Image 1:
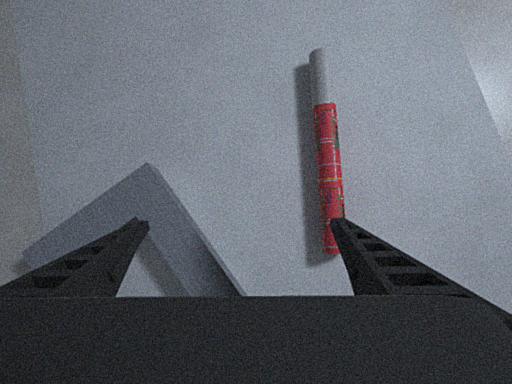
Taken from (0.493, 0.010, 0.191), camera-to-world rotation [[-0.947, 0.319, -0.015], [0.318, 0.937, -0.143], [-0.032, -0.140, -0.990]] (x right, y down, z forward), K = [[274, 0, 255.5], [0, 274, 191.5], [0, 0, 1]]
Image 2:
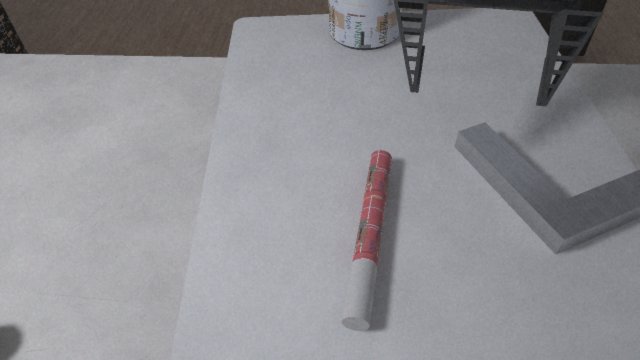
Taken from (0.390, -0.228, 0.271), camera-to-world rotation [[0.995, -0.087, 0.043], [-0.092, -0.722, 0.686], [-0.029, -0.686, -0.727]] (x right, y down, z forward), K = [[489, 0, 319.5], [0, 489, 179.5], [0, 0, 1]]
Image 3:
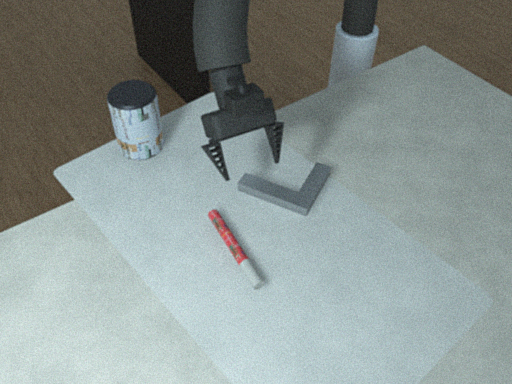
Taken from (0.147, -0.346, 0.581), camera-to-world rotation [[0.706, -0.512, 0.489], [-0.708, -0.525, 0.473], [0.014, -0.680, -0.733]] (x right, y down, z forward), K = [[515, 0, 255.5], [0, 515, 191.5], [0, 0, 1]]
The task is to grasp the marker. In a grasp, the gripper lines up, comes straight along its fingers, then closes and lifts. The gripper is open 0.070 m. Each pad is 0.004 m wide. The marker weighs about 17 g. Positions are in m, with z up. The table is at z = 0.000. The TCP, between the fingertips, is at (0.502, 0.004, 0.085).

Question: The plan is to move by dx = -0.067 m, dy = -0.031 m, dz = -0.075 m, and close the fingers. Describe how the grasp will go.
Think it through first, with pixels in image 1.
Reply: Open fingertips: (276, 151) and (380, 149)
Their height above the table: 0.010 m
Way in: clear.
The fingers overlap it by 0.008 m from their tips.
Width at the pads: 0.015 m
Once gripped, the pads press on it about 15° from head-on.
Weight: about 17 g
Center of mass: (327, 148)
The pads can hold that.
Answer: It's held firmly, and lifts cleanly.

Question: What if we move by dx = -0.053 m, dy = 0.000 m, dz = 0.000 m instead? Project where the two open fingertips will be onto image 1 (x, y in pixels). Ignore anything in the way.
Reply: (278, 180) and (460, 177)

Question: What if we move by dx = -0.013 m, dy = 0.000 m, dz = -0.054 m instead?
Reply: (208, 219) and (328, 217)

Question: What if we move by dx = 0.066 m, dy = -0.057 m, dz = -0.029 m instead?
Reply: (24, 161) and (156, 159)

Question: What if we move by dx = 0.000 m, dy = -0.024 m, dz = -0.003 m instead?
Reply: (137, 170) and (307, 167)
